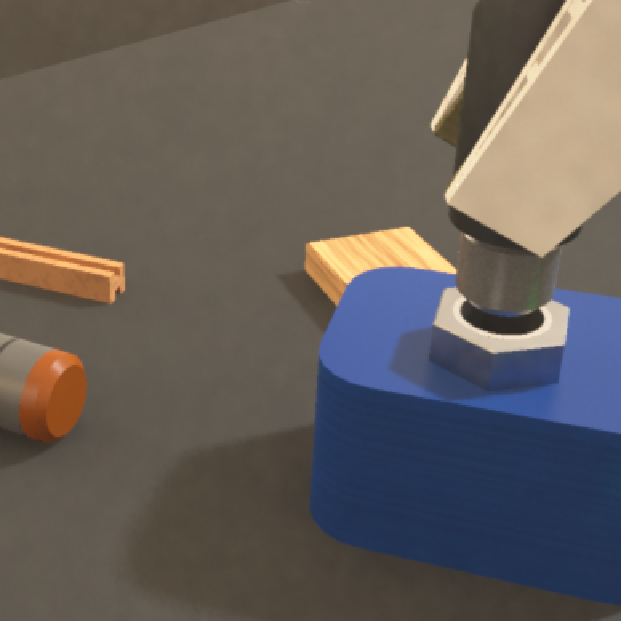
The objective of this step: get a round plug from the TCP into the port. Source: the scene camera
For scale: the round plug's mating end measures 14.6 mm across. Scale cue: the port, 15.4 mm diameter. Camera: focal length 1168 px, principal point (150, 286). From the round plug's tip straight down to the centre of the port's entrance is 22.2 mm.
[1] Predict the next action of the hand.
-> Move the round plug 34.2 mm away from the viewer. Then push it straight in.
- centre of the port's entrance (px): (501, 314)
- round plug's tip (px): (502, 298)
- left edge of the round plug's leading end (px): (468, 293)
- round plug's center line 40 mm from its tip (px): (540, 49)
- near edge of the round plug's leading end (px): (499, 315)
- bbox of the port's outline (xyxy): [459, 293, 544, 335]
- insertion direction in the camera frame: [0.02, 0.87, 0.49]
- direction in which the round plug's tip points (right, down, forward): [0.03, 0.85, 0.52]
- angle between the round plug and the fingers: 30°
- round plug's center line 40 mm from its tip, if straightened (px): (538, 46)
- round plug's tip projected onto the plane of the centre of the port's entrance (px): (485, 416)
